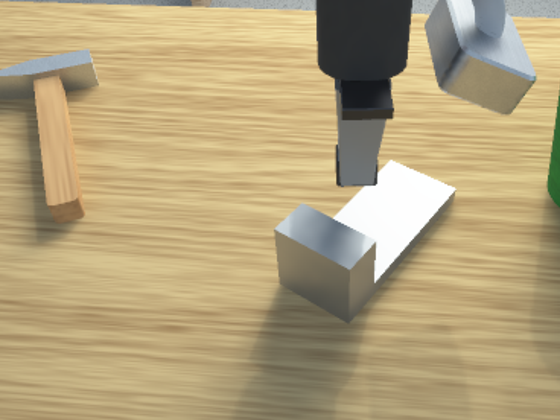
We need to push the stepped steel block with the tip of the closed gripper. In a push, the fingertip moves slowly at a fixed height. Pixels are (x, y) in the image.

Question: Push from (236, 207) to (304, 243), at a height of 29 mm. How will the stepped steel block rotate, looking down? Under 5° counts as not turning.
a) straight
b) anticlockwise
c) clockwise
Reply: b
